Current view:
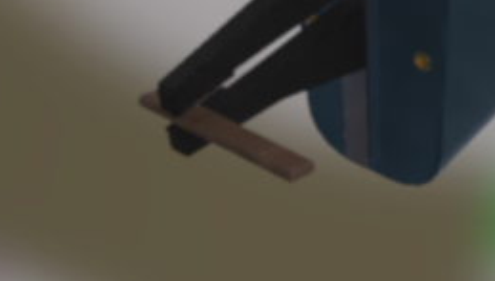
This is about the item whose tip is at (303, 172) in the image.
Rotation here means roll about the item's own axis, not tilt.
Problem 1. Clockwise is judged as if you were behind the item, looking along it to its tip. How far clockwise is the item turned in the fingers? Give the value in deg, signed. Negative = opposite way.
-19.7
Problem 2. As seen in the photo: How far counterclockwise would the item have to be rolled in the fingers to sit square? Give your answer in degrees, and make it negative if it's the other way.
19.7
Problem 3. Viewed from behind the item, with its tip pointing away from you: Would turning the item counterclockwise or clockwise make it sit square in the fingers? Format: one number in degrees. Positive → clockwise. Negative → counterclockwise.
19.7
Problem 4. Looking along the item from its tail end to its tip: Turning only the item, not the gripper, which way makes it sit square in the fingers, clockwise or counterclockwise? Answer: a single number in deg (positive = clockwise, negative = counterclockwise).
19.7
